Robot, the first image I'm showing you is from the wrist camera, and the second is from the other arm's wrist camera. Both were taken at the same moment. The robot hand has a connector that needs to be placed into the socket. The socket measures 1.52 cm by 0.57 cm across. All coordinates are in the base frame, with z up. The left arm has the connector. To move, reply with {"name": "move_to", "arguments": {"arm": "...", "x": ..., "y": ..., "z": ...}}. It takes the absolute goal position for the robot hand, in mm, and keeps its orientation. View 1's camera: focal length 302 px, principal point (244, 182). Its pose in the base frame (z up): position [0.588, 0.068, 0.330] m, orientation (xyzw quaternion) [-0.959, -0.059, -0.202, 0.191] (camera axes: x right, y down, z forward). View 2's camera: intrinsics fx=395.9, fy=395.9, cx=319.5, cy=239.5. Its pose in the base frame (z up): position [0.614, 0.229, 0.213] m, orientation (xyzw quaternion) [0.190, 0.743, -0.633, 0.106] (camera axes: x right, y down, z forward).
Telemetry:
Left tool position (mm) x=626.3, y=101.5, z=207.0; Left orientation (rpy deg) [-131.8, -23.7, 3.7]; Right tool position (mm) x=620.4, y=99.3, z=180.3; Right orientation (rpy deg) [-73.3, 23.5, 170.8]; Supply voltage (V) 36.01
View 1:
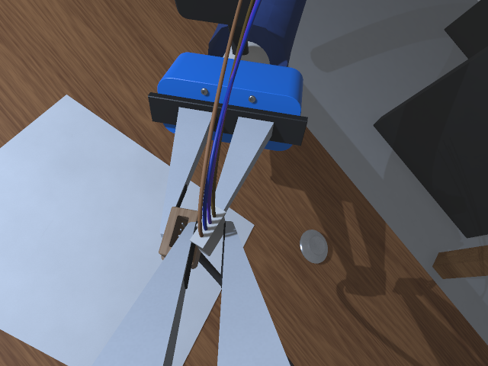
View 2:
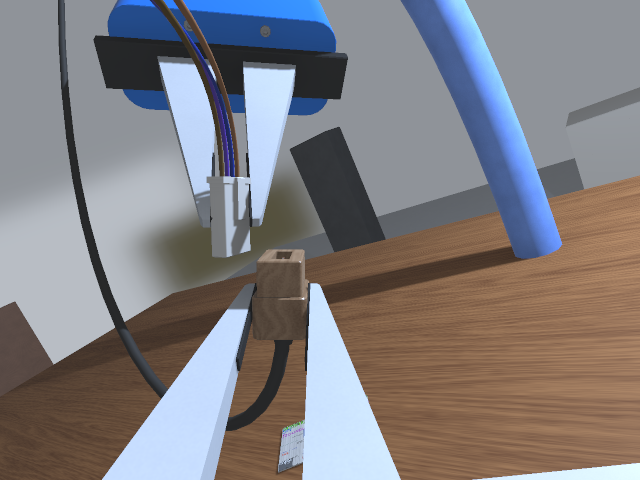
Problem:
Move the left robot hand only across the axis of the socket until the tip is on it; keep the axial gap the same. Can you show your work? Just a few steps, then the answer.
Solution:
Now at x=626.3, y=101.5, z=207.0
Move by x=-14.9, y=3.2, z=-6.6
x: 626.3 - 14.9 = 611.4
y: 101.5 + 3.2 = 104.7
z: 207.0 - 6.6 = 200.4
Final answer: {"name": "move_to", "arguments": {"arm": "left", "x": 611.4, "y": 104.7, "z": 200.4}}
